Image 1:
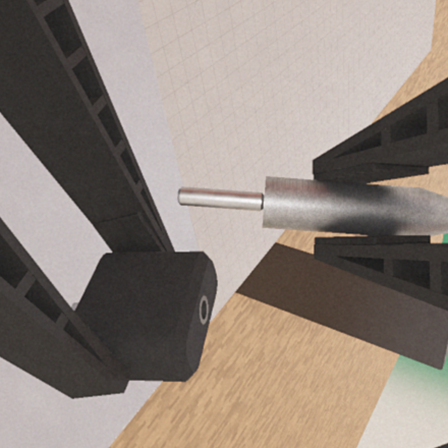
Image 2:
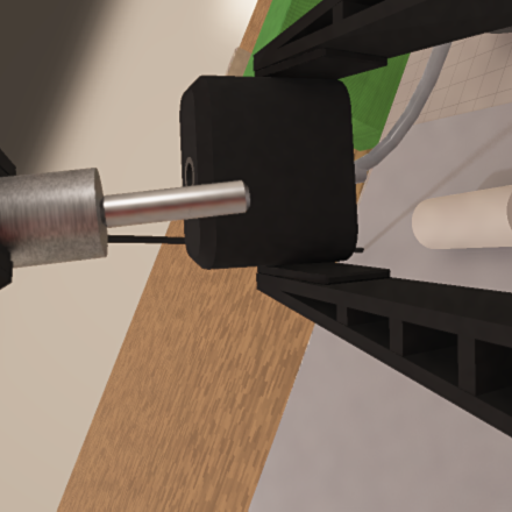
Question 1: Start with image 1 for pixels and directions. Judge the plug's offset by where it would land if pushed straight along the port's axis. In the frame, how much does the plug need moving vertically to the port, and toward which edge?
25.8 mm, toward the bottom edge
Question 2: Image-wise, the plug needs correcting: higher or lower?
Lower
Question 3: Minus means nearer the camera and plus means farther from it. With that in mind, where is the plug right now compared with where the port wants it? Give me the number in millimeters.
-18.3 mm
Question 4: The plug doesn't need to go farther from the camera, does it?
Yes, it does.
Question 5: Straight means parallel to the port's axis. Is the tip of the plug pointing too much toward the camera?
Yes
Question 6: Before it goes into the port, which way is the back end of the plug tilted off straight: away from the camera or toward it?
The back end is tilted 11° away from the camera.
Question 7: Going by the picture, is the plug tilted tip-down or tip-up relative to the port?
tip-up
